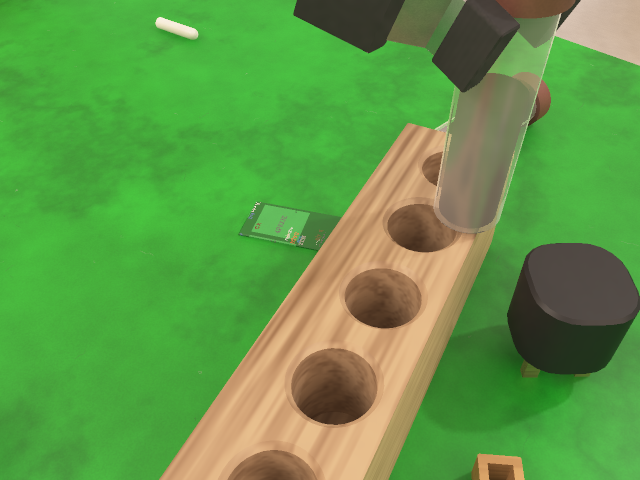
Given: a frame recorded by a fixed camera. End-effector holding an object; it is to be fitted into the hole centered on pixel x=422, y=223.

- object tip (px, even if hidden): (466, 210)
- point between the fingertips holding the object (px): (528, 38)
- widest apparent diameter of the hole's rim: 70 px
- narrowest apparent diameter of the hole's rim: 48 px
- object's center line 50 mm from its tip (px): (491, 107)
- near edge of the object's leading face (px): (463, 232)
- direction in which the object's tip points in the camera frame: [0.02, 0.67, 0.74]
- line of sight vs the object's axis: 46°
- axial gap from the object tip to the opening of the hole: 2.2 mm
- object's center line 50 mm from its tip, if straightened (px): (488, 103)
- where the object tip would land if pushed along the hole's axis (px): (465, 215)
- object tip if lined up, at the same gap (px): (422, 219)
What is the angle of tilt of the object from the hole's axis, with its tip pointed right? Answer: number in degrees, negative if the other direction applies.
-1
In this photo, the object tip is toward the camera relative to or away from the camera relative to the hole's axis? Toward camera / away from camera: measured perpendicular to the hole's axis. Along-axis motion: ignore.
away
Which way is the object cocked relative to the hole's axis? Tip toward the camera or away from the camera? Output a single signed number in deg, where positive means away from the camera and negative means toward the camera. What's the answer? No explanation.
2
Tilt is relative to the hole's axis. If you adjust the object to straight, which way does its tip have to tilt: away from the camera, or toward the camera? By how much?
Toward the camera, 2 degrees
